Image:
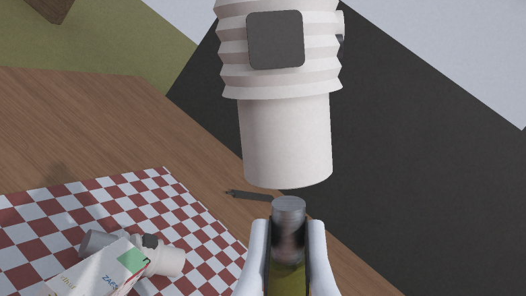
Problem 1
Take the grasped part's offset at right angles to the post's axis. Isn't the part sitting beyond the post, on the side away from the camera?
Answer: No
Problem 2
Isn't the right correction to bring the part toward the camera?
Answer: No
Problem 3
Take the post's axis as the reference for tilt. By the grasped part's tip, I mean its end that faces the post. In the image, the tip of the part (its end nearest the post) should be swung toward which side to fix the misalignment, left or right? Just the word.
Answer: left
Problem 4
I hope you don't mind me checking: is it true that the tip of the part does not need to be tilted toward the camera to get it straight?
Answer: Yes
